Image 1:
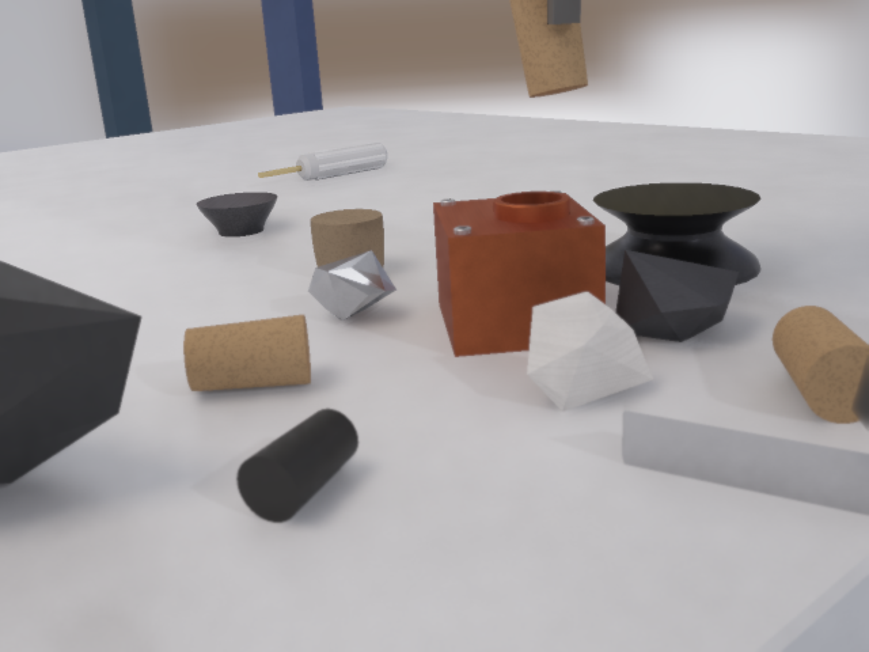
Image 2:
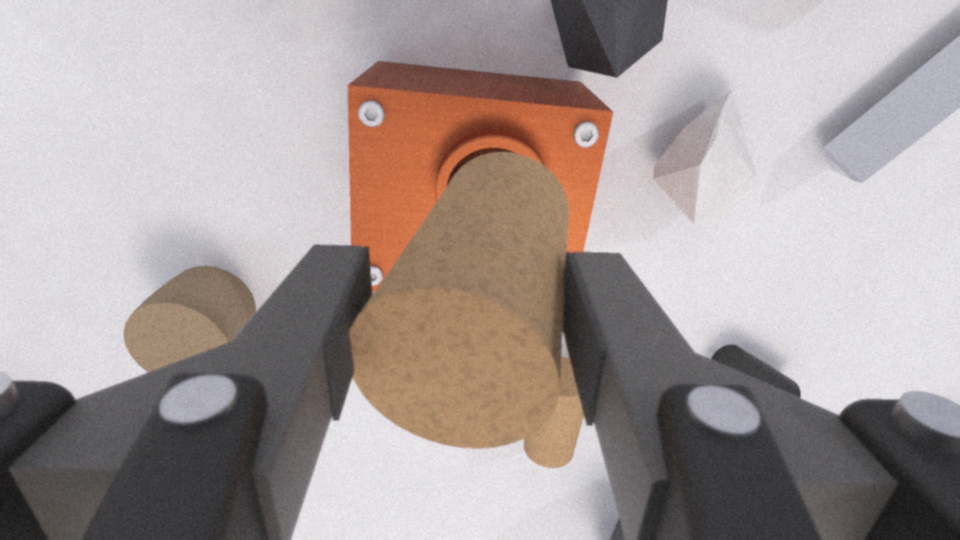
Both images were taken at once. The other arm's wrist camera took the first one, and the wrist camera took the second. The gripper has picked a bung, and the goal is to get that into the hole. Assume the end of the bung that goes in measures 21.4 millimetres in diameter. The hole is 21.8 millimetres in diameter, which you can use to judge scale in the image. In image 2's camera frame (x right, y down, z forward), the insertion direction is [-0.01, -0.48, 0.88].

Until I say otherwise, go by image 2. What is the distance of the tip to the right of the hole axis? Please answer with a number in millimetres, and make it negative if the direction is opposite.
2.1

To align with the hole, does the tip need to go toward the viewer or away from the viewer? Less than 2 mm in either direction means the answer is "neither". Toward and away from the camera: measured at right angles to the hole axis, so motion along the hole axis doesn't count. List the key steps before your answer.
Image 2: tip at [505, 212], hole at [492, 193]
Image 1: tip at [558, 91], hole at [531, 198]
Let g be the gap along the axis, d the offset away from image 2's camera, and s the offset to the right in image 2
s ≈ 2.1 mm
In image 2 it looks 3.1 mm out along the axis: 0.35 g + 0.94 d - 0.02 s = 3.1
In image 1 it looks 35.8 mm out along the axis: 0.98 g - 0.08 d - 0.18 s = 35.8
Solving: g = 36.1 mm, d = -10.1 mm
So: away

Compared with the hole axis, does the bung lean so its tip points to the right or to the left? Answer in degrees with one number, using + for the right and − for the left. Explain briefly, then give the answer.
Tip at [505, 212]
30 mm back along its center line: [465, 331]
If it were straight, that would be at [519, 314]
The difference has a component of 56.4 px to the left
At about 8.8 px/mm, that's 56.4 / 8.8 = 6.4 mm
Its back end leans asin(6.4 / 30) = 12° that way, so its tip points to the right
So: 12

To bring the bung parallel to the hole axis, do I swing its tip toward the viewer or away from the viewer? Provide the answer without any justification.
away
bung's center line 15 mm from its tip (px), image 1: [551, 46]
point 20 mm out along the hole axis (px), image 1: [530, 141]
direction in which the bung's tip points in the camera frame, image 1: [0.19, 0.97, 0.14]
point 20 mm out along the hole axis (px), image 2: [495, 229]
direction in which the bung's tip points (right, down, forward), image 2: [0.20, -0.55, 0.81]
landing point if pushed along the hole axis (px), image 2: [497, 150]
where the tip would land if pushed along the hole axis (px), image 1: [560, 195]

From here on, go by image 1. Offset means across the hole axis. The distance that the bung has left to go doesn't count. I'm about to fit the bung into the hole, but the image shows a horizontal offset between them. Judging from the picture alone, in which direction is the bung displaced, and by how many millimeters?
Right, 10.1 mm.

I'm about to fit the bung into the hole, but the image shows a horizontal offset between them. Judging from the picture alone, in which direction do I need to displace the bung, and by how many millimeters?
Left, 10.1 mm.

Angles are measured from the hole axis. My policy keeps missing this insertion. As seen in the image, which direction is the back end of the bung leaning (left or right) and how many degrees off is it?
Left, 9 degrees
